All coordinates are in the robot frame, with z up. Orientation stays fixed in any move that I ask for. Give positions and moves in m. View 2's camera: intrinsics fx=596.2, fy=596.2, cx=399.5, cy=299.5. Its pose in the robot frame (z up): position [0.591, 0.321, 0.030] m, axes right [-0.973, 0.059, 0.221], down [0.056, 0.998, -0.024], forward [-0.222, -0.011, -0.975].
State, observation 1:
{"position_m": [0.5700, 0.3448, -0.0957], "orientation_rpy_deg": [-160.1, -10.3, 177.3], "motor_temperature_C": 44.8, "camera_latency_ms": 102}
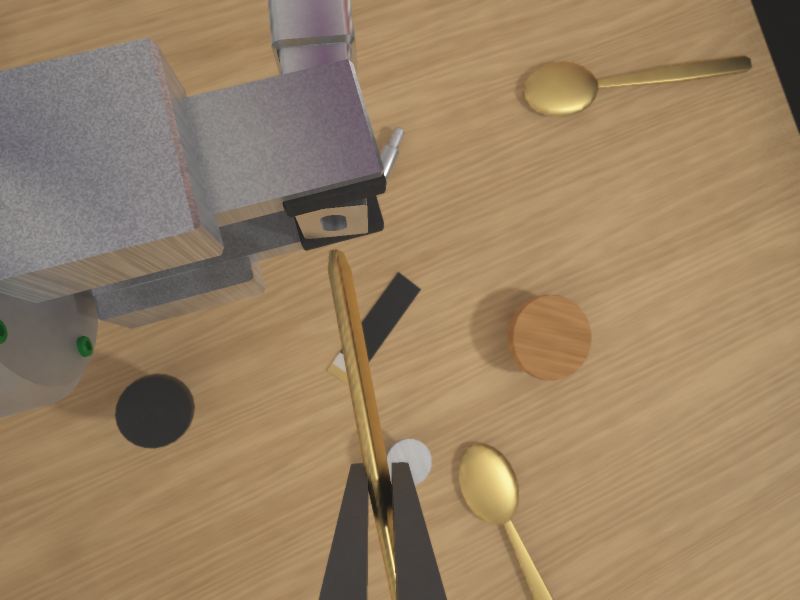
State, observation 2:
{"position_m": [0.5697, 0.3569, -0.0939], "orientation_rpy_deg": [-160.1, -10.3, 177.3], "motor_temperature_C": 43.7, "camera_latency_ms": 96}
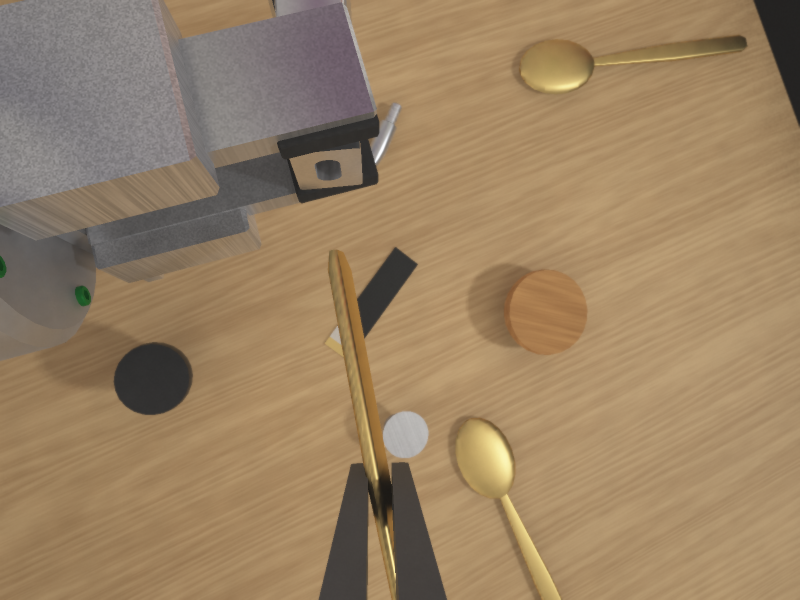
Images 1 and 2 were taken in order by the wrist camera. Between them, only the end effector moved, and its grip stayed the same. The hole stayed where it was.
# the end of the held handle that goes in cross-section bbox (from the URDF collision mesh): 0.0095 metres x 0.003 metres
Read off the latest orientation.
[-160.1, -10.3, 177.3]
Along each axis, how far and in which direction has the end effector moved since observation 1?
[-0.0003, 0.0121, 0.0018]
